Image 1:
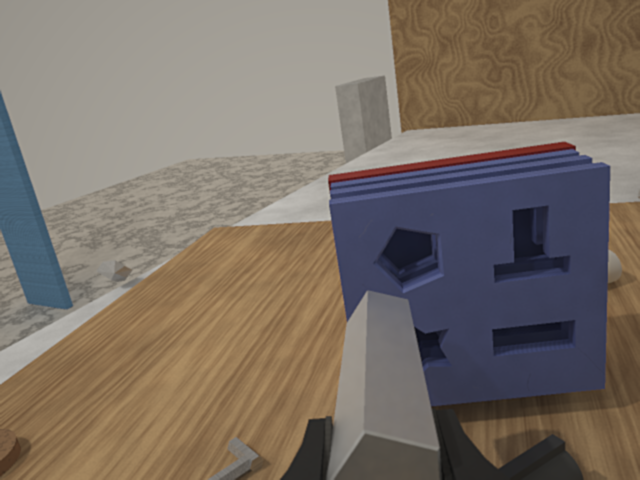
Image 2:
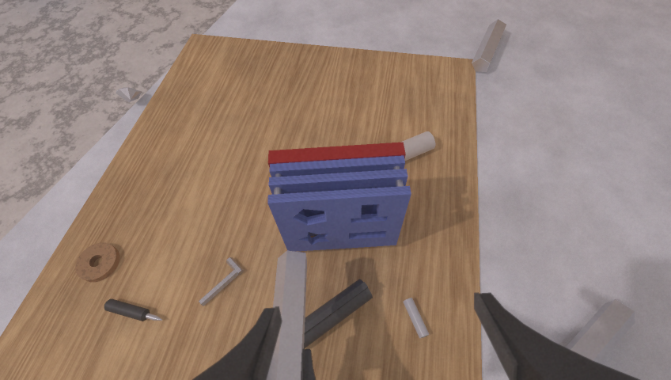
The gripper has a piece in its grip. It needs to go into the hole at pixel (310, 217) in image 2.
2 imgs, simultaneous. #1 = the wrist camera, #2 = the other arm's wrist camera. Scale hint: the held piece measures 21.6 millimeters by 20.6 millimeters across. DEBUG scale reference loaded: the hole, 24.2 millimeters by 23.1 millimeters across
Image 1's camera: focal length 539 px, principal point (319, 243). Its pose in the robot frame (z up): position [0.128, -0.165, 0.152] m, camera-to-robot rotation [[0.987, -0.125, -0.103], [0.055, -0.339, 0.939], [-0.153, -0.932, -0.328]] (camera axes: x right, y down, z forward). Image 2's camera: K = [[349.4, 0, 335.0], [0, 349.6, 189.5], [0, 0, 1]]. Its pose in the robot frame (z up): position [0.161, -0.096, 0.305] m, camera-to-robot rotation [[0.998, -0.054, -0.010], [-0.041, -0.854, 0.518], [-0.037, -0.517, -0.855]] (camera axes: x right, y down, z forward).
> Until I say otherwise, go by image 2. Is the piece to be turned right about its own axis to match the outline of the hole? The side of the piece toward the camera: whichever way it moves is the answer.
no
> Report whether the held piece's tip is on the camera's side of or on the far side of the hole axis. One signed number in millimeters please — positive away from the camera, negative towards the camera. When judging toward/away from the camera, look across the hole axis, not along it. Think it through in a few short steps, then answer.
Image 2: tip at (293, 257), hole at (310, 217)
Image 1: tip at (381, 320), hole at (411, 259)
Let g be the gap along the axis, d the offset away from image 2's camera, and s the offset to the right in image 2
s ≈ -12.5 mm
In image 2 it looks 28.4 mm out along the axis: 0.89 g + 0.45 d + 0.01 s = 28.4
In image 1 it looks 16.5 mm out along the axis: 0.38 g + 0.88 d + 0.27 s = 16.5
Solving: g = 26.4 mm, d = 11.2 mm
=> 11.2
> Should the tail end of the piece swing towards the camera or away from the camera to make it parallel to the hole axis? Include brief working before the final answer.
If it were straight, the piece would be seen about 69° from end-on
It's seen about 62° from end-on
Its tail end leans 69 - 62 = 7° towards the camera, so its tip points away from the camera
=> away
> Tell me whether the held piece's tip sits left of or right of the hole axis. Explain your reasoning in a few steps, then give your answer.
Tip at (293, 257), hole at (310, 217)
Gap along the axis ≈ 26.4 mm
Pushed straight in, it lands at (294, 224)
Its miss has a component of 16.8 px left
Scale that way ≈ 1.35 px/mm
Offset = 16.8 / 1.35 = 12.4 mm
=> left
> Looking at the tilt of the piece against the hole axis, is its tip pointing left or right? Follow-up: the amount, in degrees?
3° right
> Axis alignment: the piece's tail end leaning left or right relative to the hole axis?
left
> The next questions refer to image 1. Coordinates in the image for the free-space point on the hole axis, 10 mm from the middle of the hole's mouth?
(414, 269)
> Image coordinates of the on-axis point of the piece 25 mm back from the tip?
(382, 351)
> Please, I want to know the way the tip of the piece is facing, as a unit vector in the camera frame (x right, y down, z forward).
[0.09, -0.20, 0.97]
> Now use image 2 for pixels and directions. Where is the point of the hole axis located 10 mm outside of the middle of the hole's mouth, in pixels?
(311, 229)
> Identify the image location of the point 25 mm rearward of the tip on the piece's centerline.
(291, 290)
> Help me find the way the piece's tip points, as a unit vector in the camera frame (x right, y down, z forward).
[-0.02, -0.77, 0.63]
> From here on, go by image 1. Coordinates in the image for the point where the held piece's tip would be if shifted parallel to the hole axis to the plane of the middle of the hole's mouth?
(376, 287)
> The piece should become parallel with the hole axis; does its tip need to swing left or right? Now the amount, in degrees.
1° left
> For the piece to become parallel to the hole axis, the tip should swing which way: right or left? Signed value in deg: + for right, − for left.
-1
